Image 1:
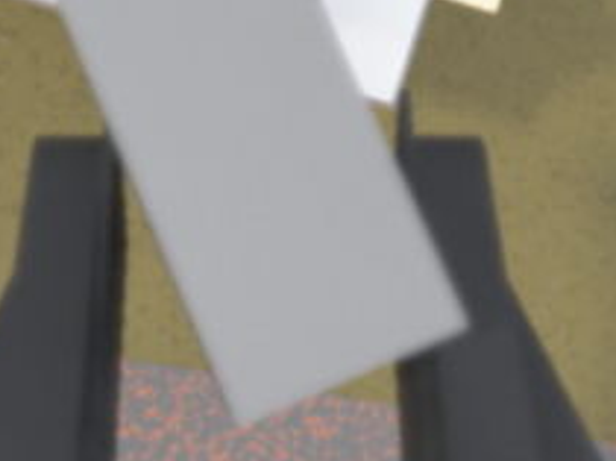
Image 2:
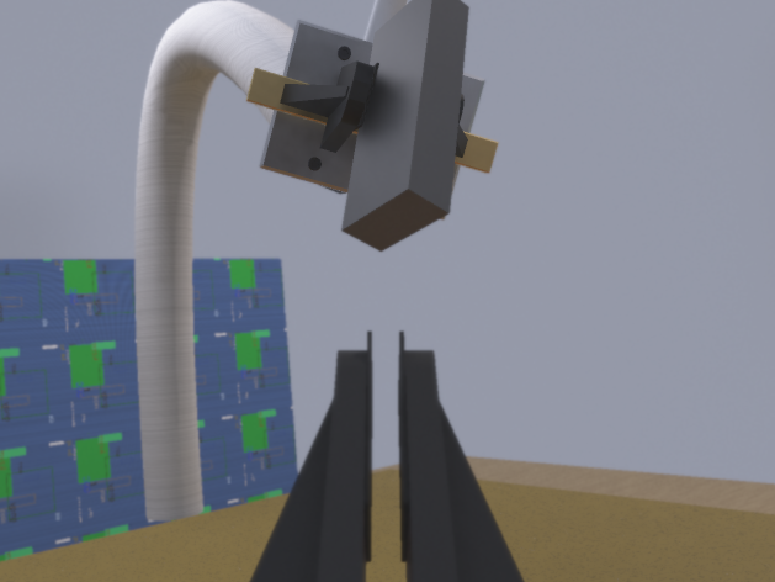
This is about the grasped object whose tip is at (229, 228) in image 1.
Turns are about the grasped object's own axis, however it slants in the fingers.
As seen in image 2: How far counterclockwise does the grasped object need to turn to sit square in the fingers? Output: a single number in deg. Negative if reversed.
23.5

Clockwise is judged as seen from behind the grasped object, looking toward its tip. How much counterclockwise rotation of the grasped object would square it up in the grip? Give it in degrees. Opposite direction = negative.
-23.5

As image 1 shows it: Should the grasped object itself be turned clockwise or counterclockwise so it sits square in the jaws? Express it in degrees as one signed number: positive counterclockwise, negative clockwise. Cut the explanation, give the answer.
-23.5

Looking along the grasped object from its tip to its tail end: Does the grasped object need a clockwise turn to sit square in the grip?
no
